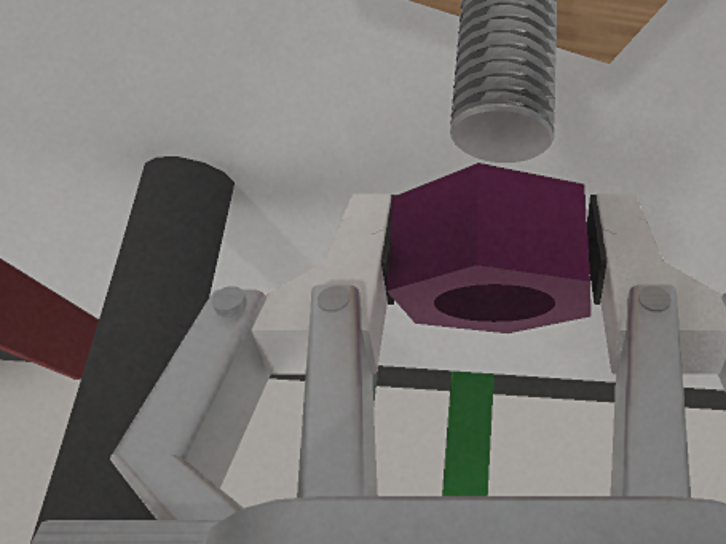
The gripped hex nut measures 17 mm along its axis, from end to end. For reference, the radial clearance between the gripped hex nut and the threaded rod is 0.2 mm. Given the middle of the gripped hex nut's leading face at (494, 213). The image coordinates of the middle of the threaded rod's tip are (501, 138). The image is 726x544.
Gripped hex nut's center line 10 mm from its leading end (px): (494, 265)
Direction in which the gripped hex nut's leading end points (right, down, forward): [0.00, -0.92, 0.39]
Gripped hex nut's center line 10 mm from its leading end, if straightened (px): (491, 265)
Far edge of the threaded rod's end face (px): (500, 162)
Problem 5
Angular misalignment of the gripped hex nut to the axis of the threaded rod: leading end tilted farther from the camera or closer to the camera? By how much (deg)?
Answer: 0 degrees
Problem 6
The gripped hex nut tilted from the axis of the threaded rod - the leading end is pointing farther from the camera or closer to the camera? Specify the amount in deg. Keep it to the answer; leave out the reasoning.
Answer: 0 degrees
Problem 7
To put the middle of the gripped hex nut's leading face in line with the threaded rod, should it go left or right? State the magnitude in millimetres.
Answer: 1 mm right
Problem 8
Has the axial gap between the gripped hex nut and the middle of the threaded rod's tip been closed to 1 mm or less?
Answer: No
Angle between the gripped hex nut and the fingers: 24 degrees
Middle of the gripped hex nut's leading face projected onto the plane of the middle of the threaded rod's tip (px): (498, 140)
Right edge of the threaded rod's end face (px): (550, 141)
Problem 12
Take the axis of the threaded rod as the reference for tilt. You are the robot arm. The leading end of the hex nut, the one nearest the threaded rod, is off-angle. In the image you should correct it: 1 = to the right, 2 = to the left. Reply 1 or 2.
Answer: 1
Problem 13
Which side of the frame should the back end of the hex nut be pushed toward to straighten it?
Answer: Left
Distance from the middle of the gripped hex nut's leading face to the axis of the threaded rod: 1 mm
